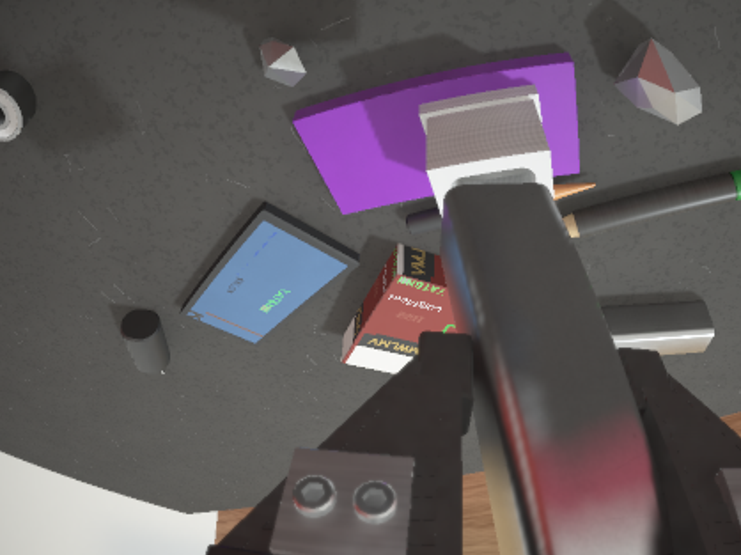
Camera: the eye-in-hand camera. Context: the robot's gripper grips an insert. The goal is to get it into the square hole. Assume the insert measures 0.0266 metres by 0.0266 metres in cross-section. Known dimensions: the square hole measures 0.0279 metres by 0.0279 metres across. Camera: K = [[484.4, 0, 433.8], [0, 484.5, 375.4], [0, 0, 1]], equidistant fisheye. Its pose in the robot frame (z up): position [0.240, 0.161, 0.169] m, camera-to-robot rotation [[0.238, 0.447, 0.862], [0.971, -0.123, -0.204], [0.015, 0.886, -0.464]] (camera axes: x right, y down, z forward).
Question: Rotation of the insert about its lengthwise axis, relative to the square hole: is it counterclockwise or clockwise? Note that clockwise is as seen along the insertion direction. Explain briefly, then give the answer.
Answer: Across its tip, its midline runs from [445, 223] to [536, 219]
Matched to the square hole, that would run from [446, 232] to [537, 209]
So it's rolled about 16° clockwise
Answer: Clockwise
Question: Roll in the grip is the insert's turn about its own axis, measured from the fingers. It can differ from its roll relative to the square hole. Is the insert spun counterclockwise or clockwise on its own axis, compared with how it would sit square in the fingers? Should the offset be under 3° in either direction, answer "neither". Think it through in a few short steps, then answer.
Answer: Across its tip, its midline runs from [445, 223] to [536, 219]
Square in the fingers, that would run from [445, 223] to [536, 219]
So it's rolled about 0°
Answer: neither
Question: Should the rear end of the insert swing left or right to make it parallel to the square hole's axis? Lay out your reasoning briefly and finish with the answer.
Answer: Tip at [492, 220]
50 mm back along its center line: [544, 394]
If it were straight, that would be at [512, 399]
The difference has a component of 32.9 px right
At about 4.99 px/mm, that's 32.9 / 4.99 = 6.6 mm
Its rear end leans asin(6.6 / 50) = 8° that way, so its tip points left
Answer: Left
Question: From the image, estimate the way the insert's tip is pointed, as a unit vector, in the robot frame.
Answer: [-0.01, -0.13, -0.99]
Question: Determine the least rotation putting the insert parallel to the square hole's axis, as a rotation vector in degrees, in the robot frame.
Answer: [8, -1, 0]
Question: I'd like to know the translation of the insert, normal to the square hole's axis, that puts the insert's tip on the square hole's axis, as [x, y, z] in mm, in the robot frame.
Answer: [23.4, 1.1, 0.0]
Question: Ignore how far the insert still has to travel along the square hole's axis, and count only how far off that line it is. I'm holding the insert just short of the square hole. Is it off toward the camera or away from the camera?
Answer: It's off toward the camera.
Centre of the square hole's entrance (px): [497, 203]
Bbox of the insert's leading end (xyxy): [442, 183, 545, 255]
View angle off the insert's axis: 45°
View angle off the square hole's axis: 43°
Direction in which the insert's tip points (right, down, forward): [-0.15, -0.87, 0.48]
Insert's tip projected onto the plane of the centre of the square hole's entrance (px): [482, 149]
